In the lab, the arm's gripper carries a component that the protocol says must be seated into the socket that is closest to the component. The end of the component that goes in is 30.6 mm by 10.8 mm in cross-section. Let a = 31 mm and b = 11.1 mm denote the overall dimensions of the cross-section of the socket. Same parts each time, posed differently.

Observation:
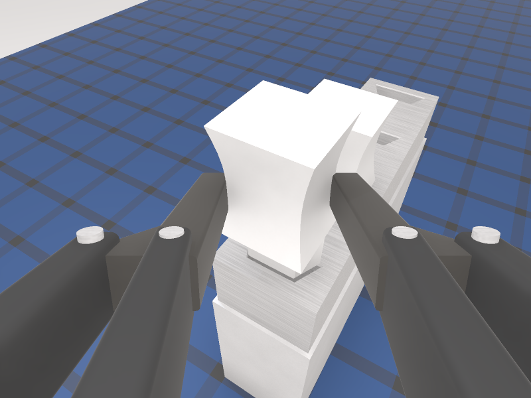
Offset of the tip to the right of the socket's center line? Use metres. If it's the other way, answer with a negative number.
0.0000
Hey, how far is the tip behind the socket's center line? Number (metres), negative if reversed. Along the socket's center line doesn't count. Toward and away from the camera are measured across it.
0.0000
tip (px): (277, 257)
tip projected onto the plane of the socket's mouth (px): (277, 258)

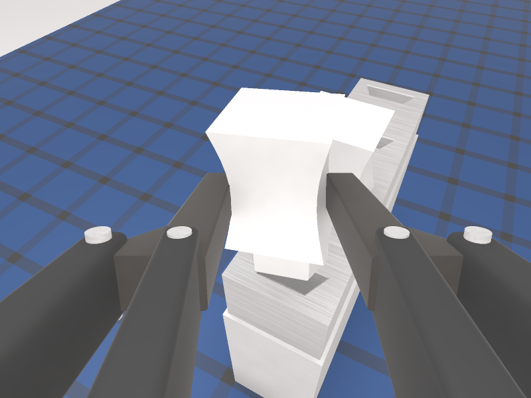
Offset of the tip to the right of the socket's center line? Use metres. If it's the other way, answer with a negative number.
-0.0009
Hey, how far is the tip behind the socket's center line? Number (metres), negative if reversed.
-0.0023
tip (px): (284, 265)
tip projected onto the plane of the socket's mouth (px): (284, 277)

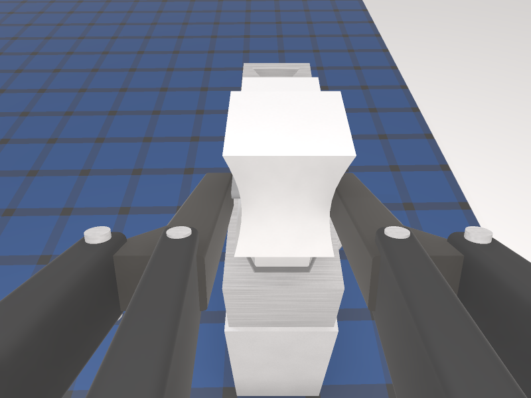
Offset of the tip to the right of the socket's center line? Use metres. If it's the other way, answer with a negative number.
0.0000
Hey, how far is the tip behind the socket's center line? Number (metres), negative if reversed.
0.0000
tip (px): (281, 255)
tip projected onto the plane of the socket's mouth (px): (281, 259)

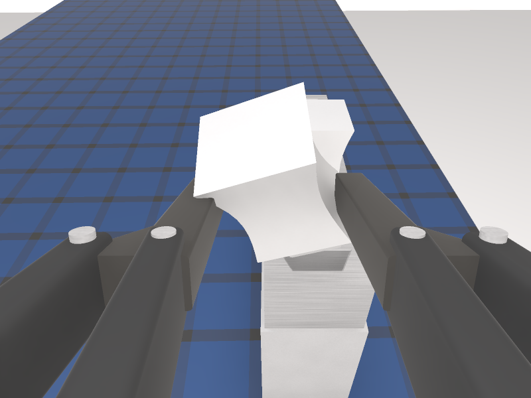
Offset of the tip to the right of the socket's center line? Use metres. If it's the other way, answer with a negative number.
-0.0017
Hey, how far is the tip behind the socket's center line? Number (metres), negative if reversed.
-0.0041
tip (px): (314, 240)
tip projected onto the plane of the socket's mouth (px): (311, 266)

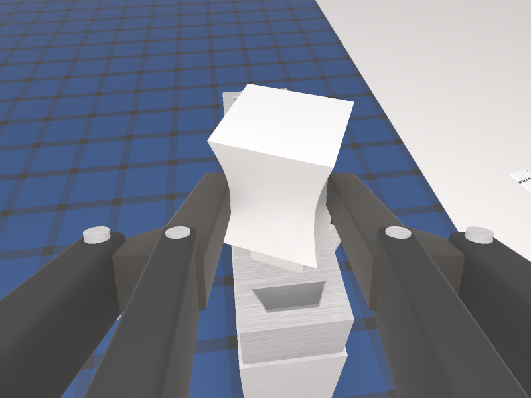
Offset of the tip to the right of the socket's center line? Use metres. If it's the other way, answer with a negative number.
-0.0053
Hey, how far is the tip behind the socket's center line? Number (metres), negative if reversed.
0.0069
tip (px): (280, 255)
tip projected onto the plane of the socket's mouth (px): (279, 280)

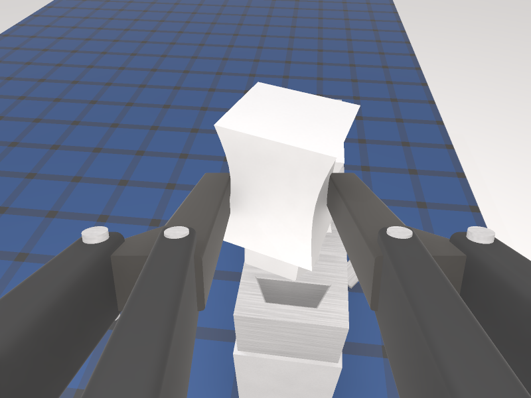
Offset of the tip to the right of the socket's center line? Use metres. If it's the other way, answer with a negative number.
-0.0075
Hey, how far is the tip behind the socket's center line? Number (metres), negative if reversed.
0.0006
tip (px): (274, 262)
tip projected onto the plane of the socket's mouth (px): (274, 289)
